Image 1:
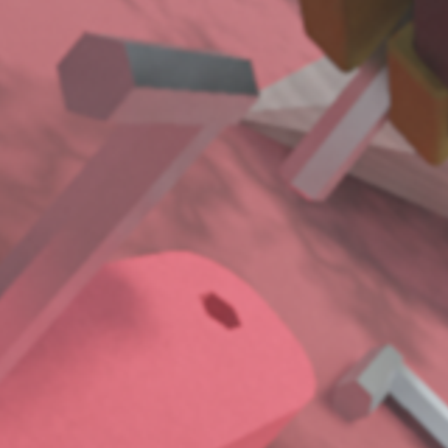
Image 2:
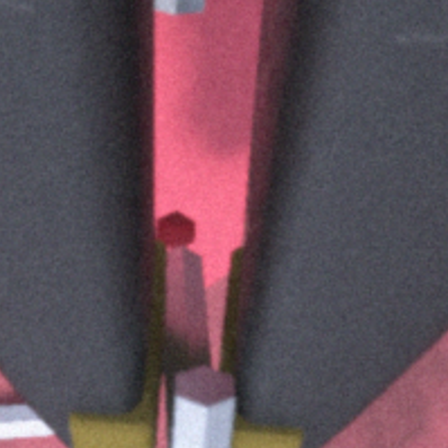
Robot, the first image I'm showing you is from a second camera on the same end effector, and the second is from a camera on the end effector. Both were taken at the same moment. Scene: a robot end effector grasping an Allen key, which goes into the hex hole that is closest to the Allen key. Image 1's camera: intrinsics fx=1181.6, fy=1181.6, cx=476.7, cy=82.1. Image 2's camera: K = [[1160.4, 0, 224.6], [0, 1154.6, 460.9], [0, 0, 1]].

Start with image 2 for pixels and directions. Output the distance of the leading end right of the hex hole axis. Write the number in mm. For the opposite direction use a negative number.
+1
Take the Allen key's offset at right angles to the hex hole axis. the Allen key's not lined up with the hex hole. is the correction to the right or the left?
to the left
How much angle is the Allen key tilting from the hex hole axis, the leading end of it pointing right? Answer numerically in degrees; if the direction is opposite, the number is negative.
-5
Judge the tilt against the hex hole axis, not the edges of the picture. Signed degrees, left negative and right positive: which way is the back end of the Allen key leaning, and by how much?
+5°
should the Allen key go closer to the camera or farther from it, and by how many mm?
farther from the camera, 5 mm
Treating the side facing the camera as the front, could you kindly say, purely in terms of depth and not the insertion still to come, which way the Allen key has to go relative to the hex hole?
Toward the back
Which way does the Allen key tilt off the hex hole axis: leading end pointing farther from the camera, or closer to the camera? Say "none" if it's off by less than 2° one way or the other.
Closer
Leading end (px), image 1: (299, 186)
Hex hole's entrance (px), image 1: (220, 310)
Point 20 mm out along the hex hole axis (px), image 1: (356, 161)
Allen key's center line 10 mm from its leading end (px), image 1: (368, 101)
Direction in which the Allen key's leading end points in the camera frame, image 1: [-0.63, 0.77, 0.07]
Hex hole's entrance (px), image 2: (175, 230)
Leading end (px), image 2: (180, 263)
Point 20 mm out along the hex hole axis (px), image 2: (166, 323)
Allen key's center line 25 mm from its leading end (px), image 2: (191, 426)
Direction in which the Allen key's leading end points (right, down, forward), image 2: [-0.07, -0.69, 0.72]
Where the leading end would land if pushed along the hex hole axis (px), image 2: (186, 194)
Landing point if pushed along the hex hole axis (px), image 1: (188, 309)
